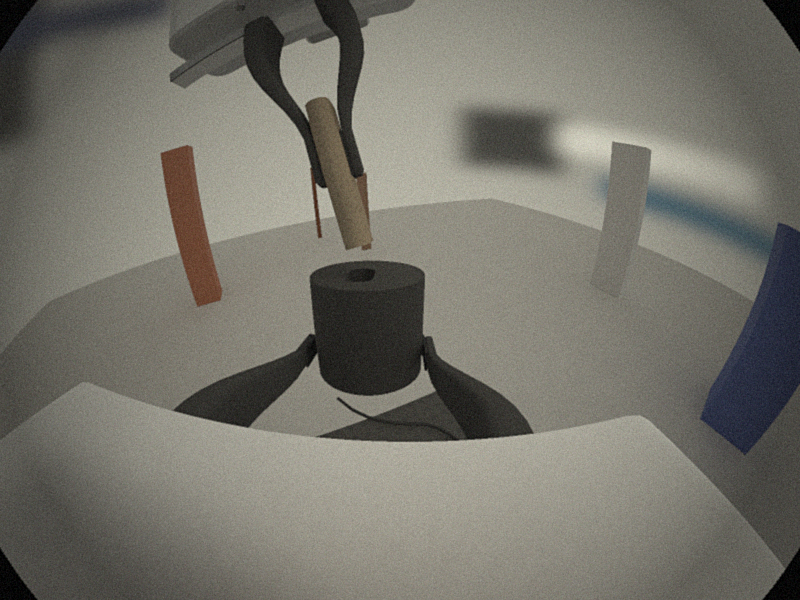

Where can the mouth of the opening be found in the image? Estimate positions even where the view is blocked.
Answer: (361, 274)
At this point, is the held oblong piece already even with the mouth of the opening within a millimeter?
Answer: no
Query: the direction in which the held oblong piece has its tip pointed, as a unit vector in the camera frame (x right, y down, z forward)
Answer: [0.27, 0.93, 0.25]
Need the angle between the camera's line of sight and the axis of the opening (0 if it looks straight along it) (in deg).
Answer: 75
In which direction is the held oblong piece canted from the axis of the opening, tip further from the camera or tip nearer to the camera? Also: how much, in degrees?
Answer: 7° nearer
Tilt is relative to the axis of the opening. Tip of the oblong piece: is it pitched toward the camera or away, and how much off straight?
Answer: Toward, 7°
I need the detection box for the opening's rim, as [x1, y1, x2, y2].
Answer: [345, 268, 375, 282]
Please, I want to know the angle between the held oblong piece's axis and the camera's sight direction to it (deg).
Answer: 88
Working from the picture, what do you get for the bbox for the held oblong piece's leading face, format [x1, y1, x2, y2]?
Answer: [346, 240, 373, 250]
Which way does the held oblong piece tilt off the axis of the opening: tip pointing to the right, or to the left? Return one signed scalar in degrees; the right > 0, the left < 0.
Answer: 16
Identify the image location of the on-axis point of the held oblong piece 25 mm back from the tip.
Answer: (339, 174)
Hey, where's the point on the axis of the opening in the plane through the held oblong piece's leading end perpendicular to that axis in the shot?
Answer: (360, 245)
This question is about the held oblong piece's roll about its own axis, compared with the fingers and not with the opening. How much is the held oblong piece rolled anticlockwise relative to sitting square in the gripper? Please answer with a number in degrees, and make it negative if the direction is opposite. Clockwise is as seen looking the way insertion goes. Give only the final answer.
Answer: 0
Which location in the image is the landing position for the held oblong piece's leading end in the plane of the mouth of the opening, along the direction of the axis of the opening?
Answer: (361, 274)
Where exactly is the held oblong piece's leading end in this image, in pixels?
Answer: (360, 245)
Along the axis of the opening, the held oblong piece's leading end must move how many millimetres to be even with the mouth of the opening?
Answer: 10 mm
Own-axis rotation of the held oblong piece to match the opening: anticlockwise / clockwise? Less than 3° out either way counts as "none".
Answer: none
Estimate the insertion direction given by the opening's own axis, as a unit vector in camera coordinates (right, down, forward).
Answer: [-0.01, 0.94, 0.34]
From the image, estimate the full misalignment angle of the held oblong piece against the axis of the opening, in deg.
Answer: 17
